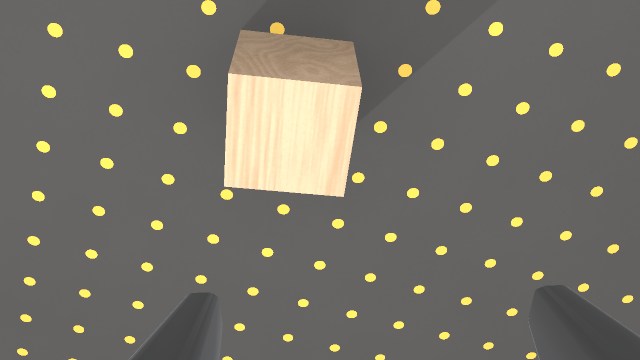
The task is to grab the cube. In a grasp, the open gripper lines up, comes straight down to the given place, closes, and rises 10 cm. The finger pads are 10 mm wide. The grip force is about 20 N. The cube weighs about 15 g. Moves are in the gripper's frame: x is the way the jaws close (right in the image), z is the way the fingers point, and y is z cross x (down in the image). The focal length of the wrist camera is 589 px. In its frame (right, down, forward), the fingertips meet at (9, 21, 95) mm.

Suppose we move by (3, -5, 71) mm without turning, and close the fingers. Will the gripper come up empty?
Yes
